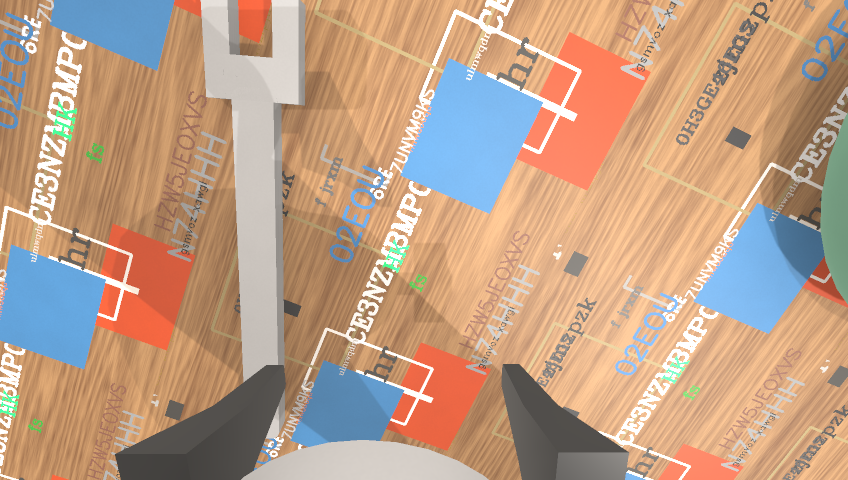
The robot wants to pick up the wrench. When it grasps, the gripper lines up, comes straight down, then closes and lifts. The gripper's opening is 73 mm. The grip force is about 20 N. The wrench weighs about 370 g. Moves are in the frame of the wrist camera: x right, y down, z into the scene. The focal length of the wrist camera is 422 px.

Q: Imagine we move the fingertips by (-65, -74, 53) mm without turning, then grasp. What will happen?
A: It's held firmly, and lifts cleanly.
